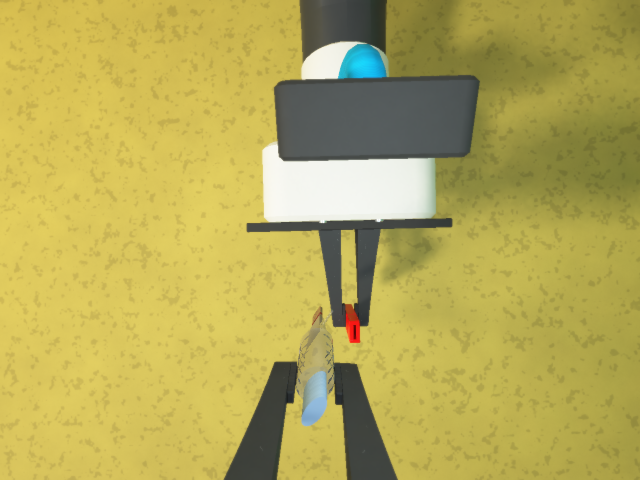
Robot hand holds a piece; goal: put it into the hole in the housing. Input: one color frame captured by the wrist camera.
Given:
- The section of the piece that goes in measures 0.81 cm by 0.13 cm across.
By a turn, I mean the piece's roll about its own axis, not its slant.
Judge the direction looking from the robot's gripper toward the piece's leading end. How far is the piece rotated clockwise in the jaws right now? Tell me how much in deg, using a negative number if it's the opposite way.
31
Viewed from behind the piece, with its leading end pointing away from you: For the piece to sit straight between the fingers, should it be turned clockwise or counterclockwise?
counterclockwise
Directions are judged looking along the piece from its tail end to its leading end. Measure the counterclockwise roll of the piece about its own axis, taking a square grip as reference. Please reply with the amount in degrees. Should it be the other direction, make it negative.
-31
